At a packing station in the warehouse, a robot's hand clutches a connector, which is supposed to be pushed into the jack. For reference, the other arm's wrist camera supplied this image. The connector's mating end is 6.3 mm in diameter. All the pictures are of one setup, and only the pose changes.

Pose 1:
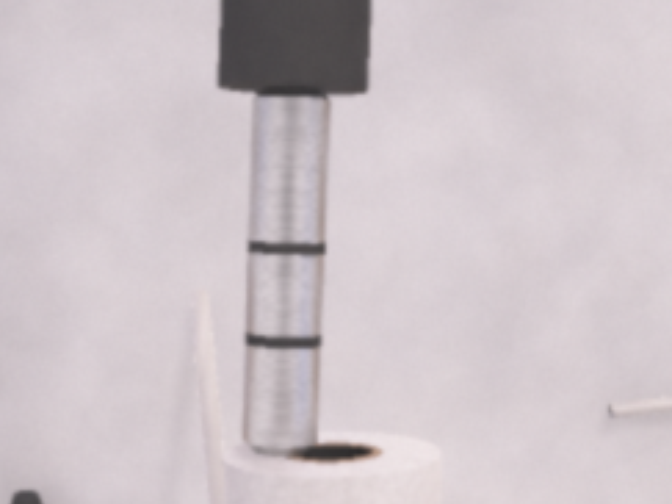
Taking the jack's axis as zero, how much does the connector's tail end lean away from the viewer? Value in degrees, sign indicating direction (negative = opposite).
-1
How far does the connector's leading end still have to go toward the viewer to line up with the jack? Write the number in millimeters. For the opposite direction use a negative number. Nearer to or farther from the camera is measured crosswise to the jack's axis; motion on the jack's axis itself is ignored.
0
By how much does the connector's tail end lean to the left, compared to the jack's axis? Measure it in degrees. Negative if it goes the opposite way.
-4
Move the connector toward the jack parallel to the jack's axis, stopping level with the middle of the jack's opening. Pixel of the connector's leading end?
(279,454)

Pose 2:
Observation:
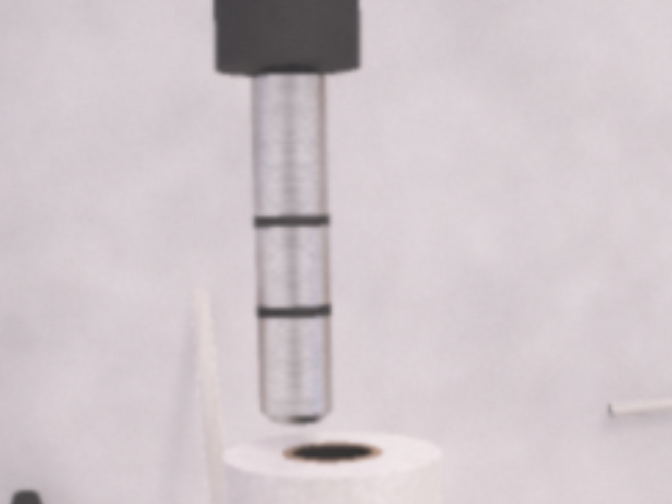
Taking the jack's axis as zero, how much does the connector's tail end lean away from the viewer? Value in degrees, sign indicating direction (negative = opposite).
0
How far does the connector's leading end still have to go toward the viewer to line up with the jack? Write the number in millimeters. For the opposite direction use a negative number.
2
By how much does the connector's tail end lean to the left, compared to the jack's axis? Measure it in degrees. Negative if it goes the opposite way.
0
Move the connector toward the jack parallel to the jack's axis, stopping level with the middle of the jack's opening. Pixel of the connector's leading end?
(297,447)

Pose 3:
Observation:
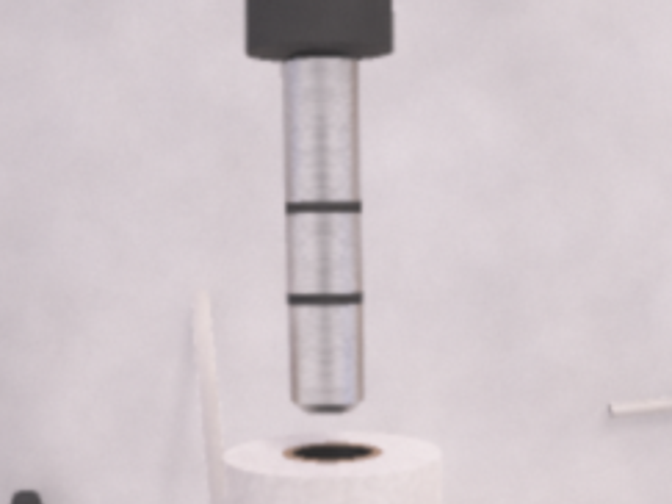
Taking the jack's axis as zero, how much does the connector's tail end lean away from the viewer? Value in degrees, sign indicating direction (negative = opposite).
0
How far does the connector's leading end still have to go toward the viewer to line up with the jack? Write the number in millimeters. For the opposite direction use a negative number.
1
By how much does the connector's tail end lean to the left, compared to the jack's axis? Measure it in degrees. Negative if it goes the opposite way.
0
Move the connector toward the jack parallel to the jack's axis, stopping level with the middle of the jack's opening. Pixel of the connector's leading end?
(328,449)

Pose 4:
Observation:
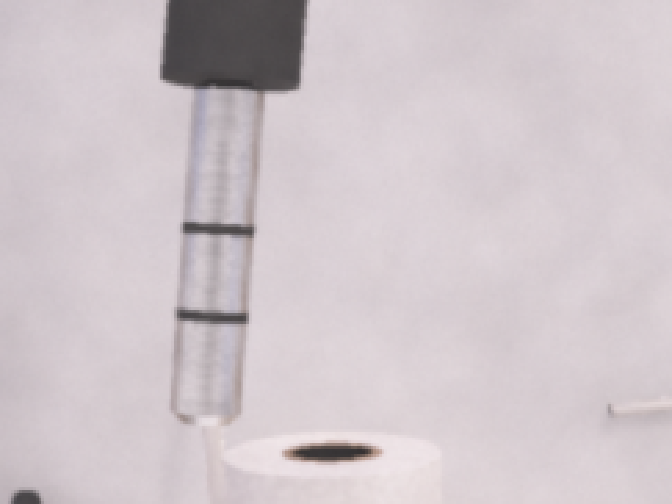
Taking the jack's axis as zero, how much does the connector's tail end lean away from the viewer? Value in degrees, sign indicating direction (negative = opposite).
1
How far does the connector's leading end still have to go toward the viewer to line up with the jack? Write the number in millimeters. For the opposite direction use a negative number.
6
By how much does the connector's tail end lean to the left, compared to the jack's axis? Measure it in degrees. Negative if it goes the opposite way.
-6
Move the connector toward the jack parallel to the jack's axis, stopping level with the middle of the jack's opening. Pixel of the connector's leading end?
(206,443)

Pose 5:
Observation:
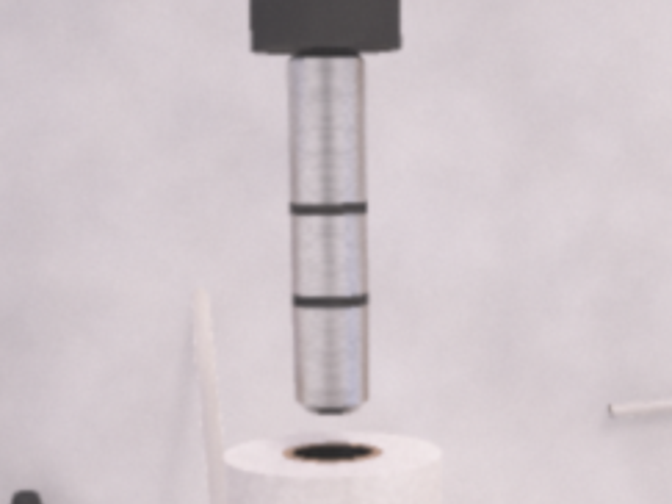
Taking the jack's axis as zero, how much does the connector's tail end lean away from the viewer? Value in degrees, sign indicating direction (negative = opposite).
-4
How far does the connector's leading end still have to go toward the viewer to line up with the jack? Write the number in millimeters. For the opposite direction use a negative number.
1
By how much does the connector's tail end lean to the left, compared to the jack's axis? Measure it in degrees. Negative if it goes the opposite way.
0
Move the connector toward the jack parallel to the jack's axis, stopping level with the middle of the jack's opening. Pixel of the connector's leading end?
(332,449)

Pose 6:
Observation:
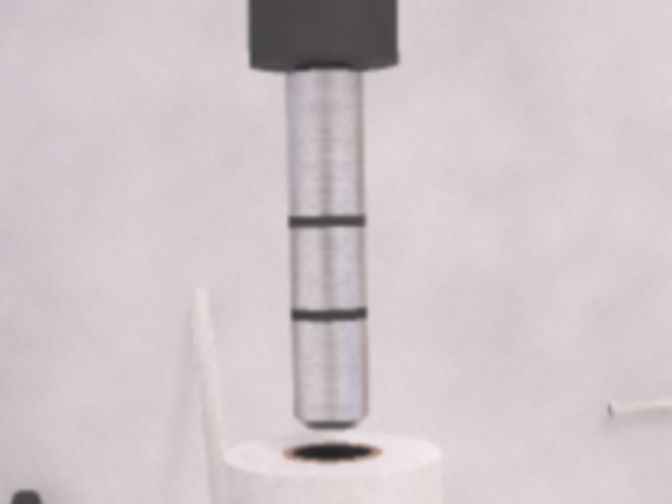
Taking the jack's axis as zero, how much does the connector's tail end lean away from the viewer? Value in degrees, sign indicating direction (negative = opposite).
0
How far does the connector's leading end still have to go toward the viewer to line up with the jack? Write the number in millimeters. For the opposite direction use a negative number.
0
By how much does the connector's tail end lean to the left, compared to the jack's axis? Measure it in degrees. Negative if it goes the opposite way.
0
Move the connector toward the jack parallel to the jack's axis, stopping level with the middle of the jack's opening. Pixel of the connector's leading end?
(332,452)

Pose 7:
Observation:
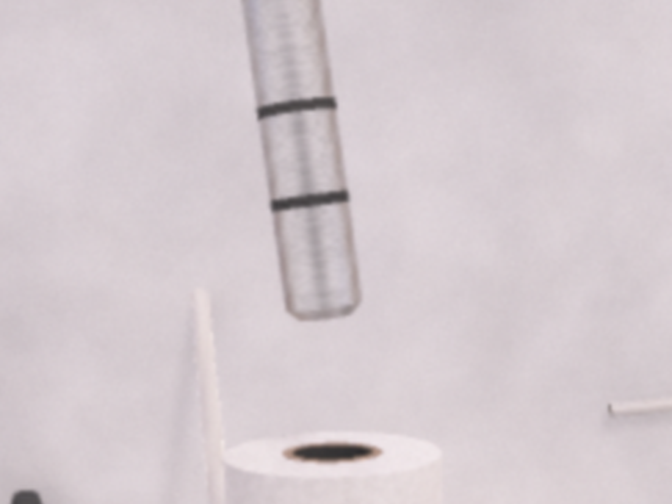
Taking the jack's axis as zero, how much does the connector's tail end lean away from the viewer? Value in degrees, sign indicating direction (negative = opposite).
-1
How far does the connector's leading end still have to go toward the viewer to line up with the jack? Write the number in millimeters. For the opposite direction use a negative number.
-1
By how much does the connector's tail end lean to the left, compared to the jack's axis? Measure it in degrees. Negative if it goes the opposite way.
6
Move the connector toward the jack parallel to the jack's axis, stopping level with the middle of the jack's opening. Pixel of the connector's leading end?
(328,456)

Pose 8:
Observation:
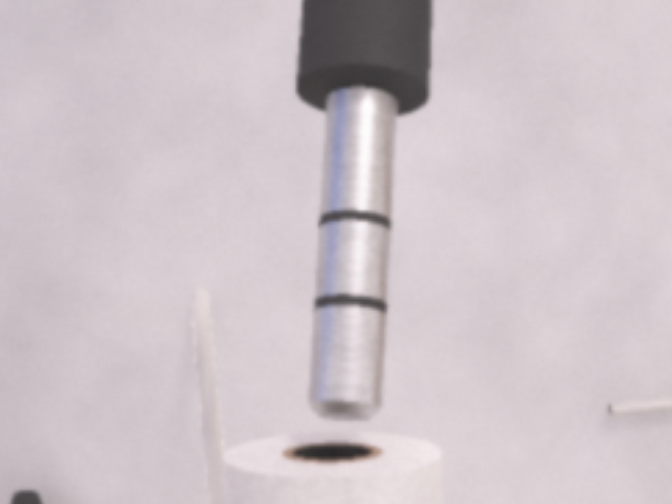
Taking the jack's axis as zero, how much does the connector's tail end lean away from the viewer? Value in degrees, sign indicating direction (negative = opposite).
18
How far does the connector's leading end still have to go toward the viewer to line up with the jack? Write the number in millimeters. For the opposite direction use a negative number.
2
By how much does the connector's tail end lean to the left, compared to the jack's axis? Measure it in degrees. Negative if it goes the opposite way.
-4
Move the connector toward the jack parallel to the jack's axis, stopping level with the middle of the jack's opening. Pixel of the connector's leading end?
(344,448)
